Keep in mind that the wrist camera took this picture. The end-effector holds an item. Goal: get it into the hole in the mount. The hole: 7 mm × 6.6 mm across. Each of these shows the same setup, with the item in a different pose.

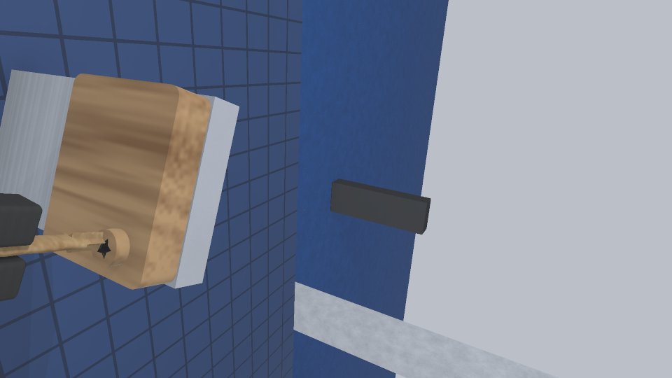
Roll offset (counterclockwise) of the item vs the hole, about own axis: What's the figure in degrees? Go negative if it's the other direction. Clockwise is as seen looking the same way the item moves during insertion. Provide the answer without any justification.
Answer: -5
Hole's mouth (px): x=103, y=247
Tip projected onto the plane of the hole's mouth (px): x=100, y=239

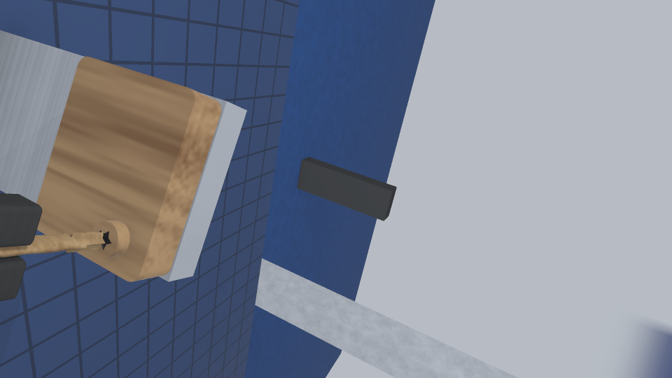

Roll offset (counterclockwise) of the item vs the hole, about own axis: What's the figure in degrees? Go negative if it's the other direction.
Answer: 0
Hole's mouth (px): x=104, y=239
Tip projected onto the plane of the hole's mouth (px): x=104, y=239

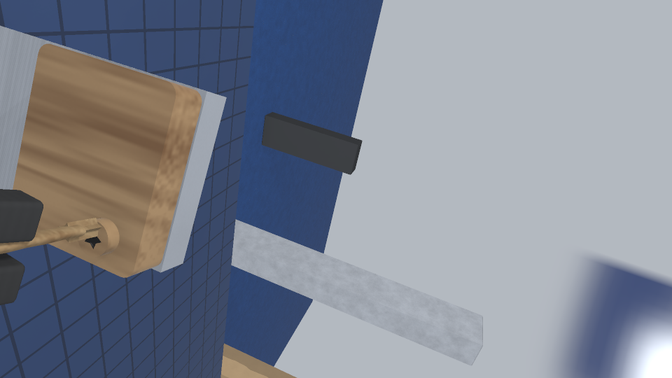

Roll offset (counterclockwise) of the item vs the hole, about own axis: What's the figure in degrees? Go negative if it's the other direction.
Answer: +20
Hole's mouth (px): x=92, y=238
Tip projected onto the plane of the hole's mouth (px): x=95, y=226

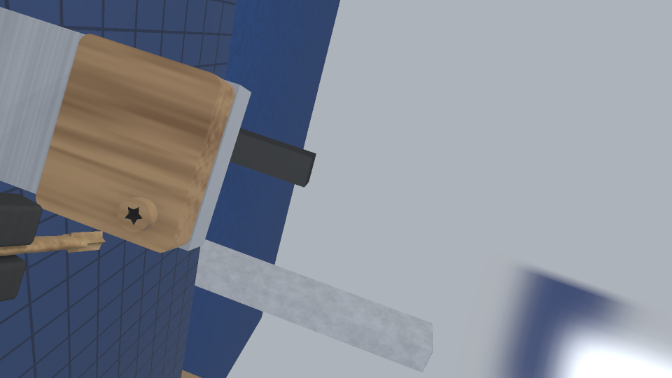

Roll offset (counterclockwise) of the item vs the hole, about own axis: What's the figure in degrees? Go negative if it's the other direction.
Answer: +10
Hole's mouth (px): x=133, y=215
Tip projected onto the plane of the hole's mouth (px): x=121, y=234

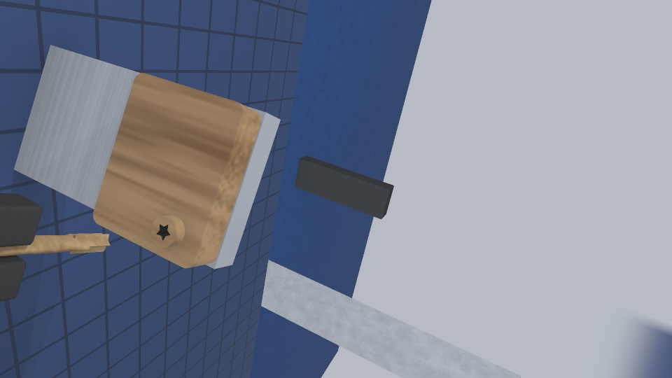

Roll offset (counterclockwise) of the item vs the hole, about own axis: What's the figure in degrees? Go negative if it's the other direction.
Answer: -1
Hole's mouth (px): x=163, y=231
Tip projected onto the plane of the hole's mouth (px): x=162, y=236

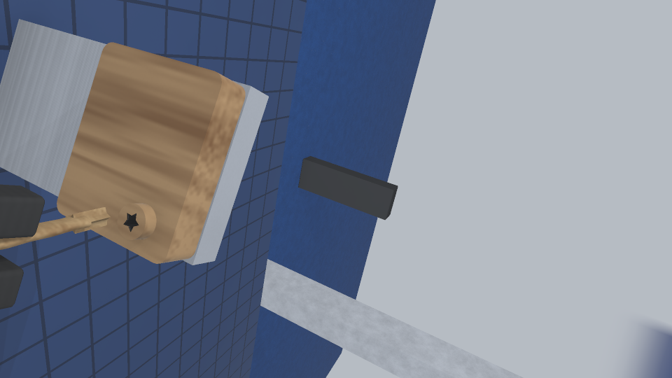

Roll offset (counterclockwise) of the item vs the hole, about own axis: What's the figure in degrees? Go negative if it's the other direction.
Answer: +14
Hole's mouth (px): x=131, y=221
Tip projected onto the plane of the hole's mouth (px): x=120, y=215

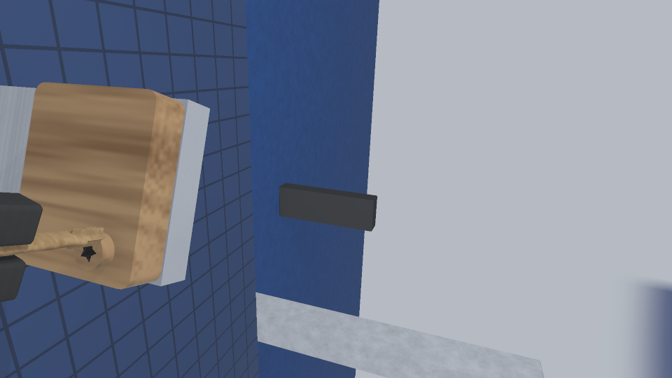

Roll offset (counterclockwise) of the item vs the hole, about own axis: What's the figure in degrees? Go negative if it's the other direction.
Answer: -12
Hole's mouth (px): x=88, y=251
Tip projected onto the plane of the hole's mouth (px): x=100, y=235

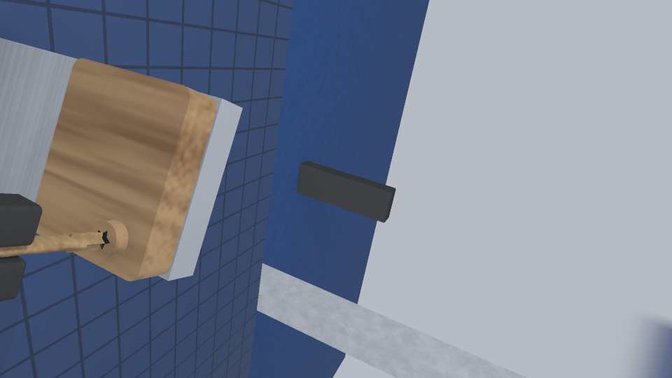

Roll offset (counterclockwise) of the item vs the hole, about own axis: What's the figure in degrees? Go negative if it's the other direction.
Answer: 0
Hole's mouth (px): x=102, y=239
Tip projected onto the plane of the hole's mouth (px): x=102, y=239
